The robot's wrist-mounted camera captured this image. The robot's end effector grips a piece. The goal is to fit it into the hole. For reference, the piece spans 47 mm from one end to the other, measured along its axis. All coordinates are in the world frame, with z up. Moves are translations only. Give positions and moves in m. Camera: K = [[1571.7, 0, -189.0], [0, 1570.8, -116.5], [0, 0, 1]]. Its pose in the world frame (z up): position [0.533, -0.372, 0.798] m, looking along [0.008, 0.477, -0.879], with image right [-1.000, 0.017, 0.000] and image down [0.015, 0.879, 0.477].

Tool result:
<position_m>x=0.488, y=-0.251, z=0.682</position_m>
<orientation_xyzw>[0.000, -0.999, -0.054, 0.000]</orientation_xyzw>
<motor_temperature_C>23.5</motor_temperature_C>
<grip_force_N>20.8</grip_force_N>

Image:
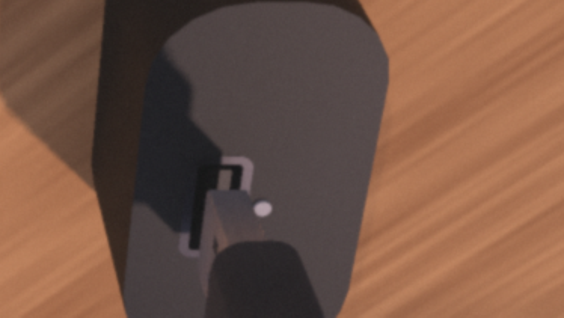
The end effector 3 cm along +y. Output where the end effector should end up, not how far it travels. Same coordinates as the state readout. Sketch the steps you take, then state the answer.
Now at x=0.488, y=-0.251, z=0.682
Move by x=0.000, y=0.030, z=0.000
x: 0.488 + 0.000 = 0.488
y: -0.251 + 0.030 = -0.221
z: 0.682 + 0.000 = 0.682
Final answer: x=0.488, y=-0.221, z=0.682
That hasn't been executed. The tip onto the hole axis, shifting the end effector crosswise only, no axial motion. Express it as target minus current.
x=0.000, y=0.000, z=0.000
